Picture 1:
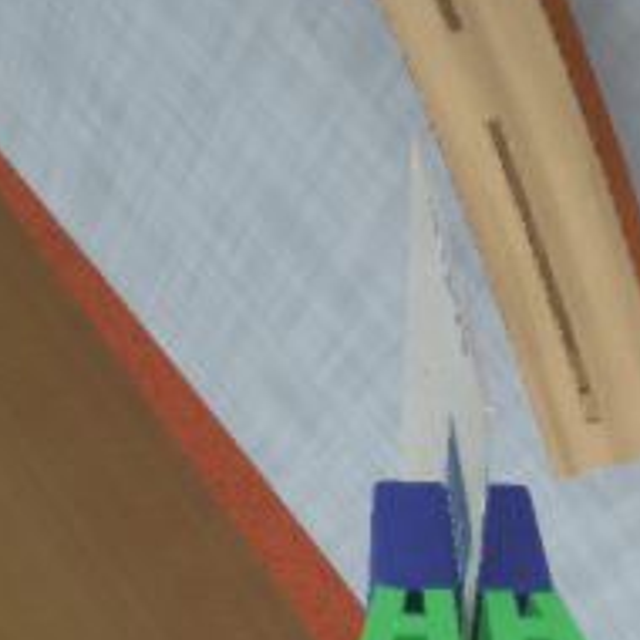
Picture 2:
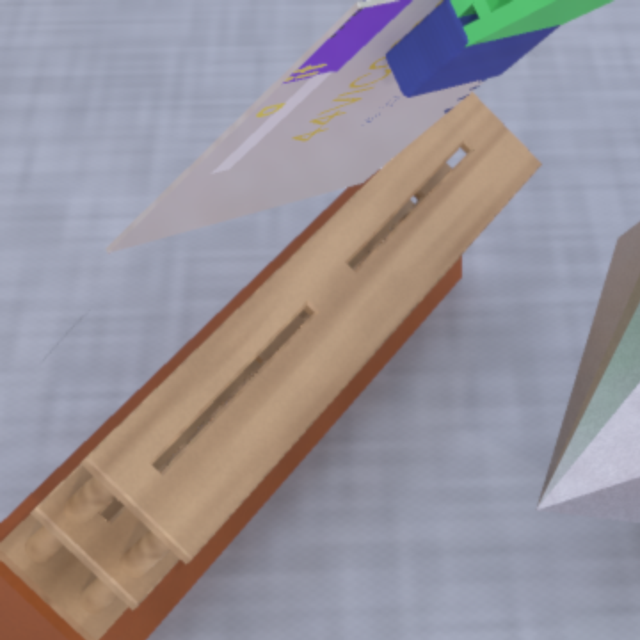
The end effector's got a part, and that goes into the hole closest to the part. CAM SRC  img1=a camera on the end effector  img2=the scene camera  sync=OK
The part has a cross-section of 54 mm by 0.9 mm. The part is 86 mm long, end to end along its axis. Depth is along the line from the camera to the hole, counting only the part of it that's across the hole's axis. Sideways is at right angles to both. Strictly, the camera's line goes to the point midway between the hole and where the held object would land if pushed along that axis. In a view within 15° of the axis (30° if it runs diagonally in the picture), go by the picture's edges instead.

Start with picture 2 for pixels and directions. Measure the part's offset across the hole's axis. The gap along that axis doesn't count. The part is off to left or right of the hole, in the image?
Left
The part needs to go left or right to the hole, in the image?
Right
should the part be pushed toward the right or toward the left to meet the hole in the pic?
toward the right
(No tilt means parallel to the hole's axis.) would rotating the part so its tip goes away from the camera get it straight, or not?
no
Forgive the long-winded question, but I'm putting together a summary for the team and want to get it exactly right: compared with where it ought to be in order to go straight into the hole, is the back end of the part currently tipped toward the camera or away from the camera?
Toward
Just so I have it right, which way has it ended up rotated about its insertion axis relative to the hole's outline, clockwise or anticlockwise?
Clockwise
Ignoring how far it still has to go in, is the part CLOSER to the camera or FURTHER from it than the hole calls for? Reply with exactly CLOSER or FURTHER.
FURTHER
